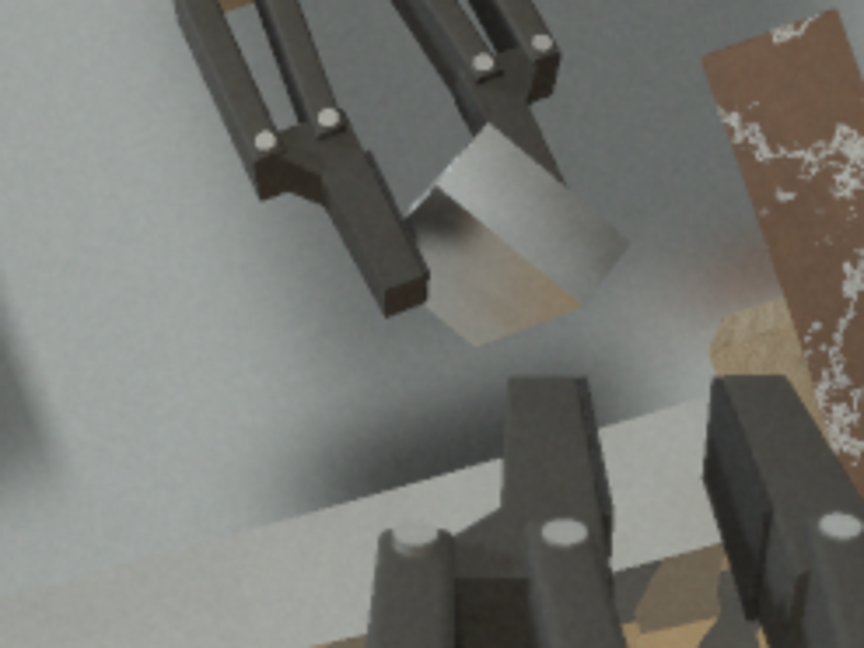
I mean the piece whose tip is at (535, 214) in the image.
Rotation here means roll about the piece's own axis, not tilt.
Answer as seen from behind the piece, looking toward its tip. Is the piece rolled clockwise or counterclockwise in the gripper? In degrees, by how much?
clockwise, 29°
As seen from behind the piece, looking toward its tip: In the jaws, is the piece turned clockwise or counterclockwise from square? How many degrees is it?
clockwise, 29°
